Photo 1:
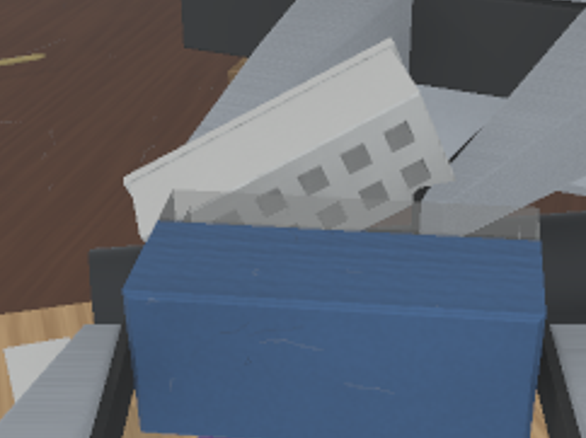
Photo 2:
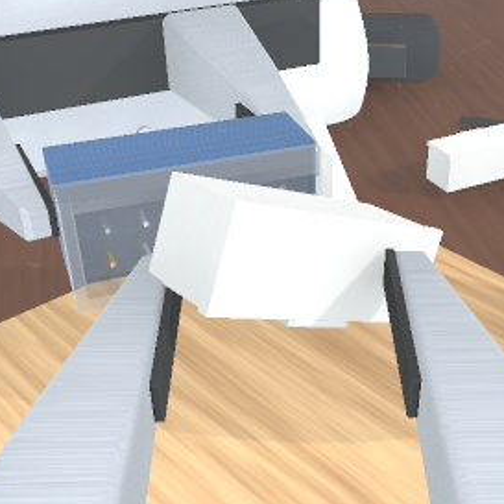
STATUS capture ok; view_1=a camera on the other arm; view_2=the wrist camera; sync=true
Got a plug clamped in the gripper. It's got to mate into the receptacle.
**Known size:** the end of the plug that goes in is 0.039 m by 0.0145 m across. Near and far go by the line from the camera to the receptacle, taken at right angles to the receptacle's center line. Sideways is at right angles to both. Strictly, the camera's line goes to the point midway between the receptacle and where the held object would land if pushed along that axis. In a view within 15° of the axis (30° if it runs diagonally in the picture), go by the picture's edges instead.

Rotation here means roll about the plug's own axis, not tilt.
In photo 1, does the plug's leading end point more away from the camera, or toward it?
toward
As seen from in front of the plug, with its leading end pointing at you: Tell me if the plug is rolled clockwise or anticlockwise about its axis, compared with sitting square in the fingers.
anticlockwise
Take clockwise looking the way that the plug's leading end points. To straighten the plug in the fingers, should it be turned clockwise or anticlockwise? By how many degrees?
anticlockwise, 21 degrees
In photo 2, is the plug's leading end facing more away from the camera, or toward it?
away
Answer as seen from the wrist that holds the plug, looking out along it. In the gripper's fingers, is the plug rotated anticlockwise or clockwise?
clockwise
